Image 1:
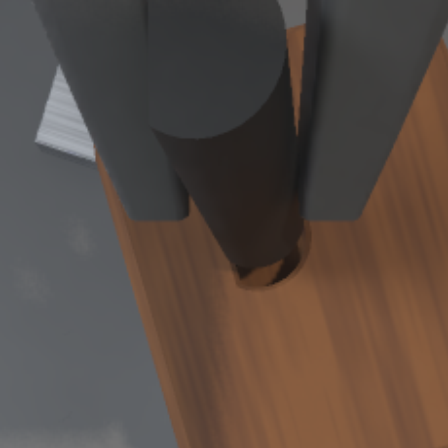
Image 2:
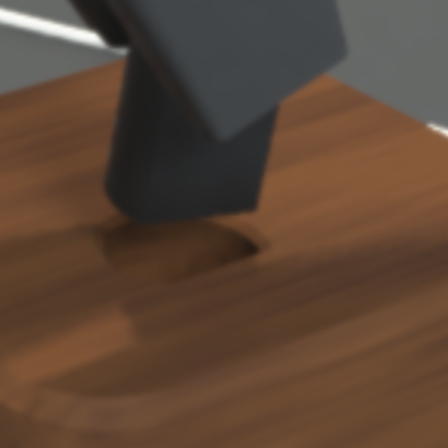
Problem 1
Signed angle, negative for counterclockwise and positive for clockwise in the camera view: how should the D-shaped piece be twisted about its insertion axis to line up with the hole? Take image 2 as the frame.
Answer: -16°
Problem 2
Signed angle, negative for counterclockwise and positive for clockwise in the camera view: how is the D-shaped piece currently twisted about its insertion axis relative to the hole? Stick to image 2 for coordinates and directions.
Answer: 16°
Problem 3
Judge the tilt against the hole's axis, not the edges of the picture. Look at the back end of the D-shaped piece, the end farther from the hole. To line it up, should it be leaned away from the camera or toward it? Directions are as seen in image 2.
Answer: Away
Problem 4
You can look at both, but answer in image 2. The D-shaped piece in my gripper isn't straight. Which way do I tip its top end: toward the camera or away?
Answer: Away from the camera.
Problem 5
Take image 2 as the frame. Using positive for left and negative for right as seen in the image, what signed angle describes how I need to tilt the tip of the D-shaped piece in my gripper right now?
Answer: -5°
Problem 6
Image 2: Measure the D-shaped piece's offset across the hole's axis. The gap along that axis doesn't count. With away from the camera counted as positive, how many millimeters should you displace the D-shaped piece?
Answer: 1 mm
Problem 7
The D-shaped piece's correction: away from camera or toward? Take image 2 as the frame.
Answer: Away from the camera.
